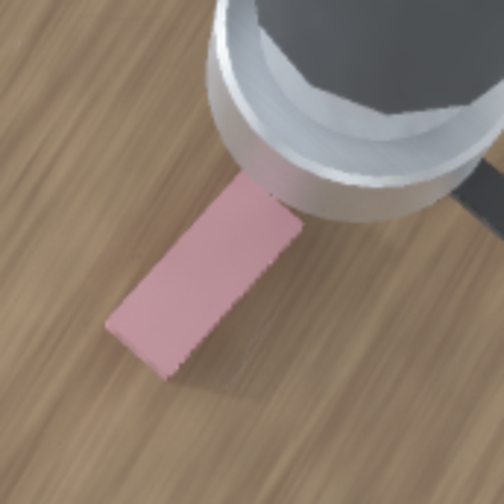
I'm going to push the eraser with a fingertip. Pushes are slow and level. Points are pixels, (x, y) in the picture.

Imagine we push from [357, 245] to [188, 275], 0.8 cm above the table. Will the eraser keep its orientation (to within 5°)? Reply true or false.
false
